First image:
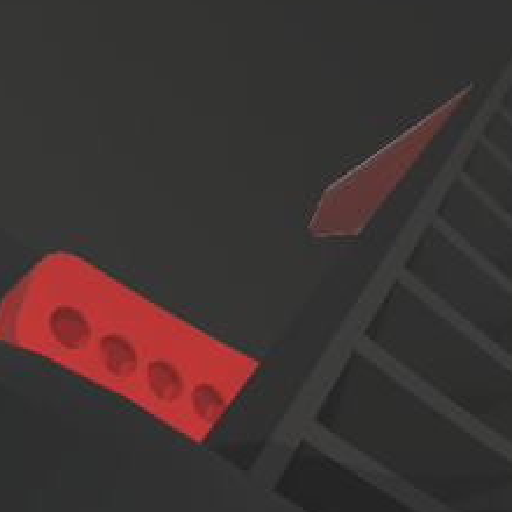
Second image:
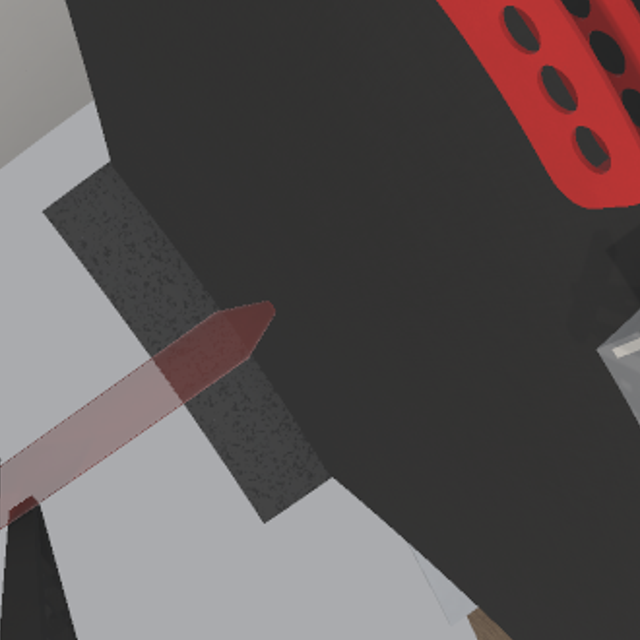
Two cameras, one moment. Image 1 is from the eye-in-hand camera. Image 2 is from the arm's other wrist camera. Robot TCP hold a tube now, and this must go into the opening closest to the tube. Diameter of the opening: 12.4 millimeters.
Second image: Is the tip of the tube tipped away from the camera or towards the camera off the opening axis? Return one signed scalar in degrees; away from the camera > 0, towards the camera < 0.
0

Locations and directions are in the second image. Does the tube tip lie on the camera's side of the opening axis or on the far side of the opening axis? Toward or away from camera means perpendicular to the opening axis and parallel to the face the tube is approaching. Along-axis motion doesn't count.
camera's side

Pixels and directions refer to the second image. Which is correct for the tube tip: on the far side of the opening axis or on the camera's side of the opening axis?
camera's side
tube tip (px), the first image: [313, 230]
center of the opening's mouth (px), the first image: [118, 354]
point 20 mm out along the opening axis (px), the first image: [152, 332]
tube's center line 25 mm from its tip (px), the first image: [398, 172]
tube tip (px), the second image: [272, 306]
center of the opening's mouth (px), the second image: [557, 89]
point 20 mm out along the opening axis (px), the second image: [505, 127]
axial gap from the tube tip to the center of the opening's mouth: 89.9 mm
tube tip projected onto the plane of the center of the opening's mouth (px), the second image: [567, 89]
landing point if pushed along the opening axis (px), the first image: [112, 364]

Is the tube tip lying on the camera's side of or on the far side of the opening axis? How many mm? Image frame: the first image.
camera's side, 3.5 mm

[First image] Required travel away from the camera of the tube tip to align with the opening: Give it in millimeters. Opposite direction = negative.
3.5
